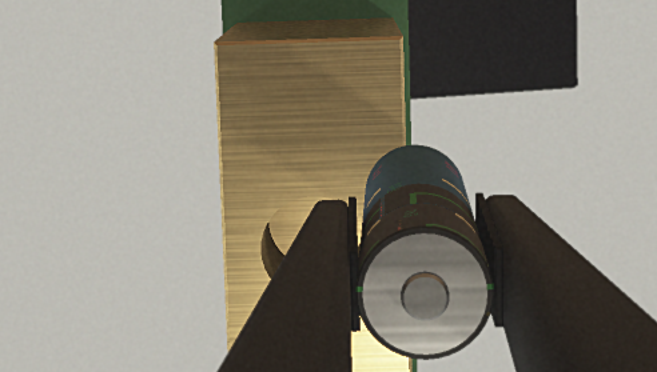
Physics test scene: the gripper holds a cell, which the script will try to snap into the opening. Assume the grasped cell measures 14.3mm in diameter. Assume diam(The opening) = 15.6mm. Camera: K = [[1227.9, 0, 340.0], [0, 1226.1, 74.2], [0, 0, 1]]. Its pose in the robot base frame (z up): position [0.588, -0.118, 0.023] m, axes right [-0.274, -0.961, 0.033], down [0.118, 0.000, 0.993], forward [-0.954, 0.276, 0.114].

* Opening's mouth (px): [314, 248]
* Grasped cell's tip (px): [414, 193]
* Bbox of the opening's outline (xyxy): [261, 196, 367, 300]
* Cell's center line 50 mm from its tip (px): [424, 294]
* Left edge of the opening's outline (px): [260, 248]
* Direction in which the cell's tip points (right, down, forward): [0.04, -0.11, 0.99]
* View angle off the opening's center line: 15°
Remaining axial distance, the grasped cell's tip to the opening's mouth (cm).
Hard to tell when looking along the axis: about 0.00 to 0.40 cm. A look from the side would help.
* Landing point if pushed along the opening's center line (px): [414, 192]
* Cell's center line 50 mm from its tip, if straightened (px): [441, 294]
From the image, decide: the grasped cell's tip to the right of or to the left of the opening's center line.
Right
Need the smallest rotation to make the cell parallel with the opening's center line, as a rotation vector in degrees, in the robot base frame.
[0, 0, -2]
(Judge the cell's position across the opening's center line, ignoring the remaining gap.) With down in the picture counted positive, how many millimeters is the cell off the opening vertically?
-8.3 mm
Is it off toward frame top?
Yes
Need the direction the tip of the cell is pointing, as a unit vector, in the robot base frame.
[-0.97, 0.24, 0.00]
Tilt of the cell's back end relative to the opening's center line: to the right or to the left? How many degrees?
Left, 2°
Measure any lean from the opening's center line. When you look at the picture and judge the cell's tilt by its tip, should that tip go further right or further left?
The tip should go further left.
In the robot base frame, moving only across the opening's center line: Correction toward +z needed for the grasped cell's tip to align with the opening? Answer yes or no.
Yes
